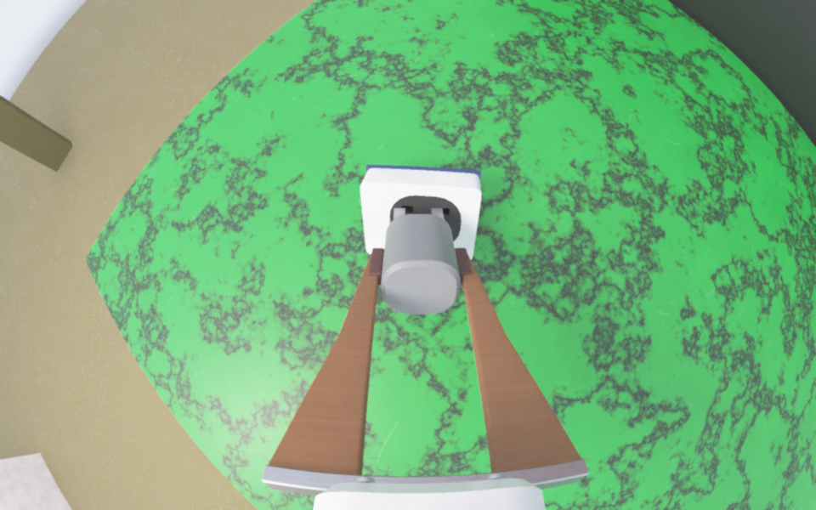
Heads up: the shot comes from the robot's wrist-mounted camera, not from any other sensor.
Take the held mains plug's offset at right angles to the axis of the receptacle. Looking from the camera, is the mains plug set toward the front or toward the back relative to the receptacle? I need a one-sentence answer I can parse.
It is set toward the front.
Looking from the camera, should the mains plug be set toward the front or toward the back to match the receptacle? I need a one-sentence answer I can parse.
It should be set toward the back.
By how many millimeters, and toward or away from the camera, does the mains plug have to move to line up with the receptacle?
1 mm away from the camera.
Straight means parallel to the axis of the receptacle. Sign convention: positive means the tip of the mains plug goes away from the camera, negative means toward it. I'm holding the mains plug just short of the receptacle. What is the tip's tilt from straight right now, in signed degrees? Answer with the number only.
5
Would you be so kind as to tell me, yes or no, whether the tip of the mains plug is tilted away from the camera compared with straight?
Yes
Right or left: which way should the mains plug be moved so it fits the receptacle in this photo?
right
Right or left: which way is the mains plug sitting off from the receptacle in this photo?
left
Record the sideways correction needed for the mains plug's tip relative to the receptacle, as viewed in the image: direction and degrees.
Right, 6°
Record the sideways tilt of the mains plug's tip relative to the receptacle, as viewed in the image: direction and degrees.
Left, 6°
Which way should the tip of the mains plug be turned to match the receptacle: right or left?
Right
